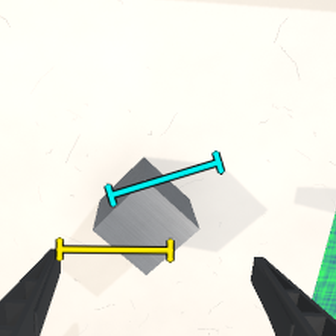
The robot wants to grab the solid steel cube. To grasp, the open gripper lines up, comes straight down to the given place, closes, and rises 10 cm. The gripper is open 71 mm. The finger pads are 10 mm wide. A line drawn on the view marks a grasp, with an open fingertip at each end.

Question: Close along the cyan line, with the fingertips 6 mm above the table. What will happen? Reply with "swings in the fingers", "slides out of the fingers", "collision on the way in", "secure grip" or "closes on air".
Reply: collision on the way in
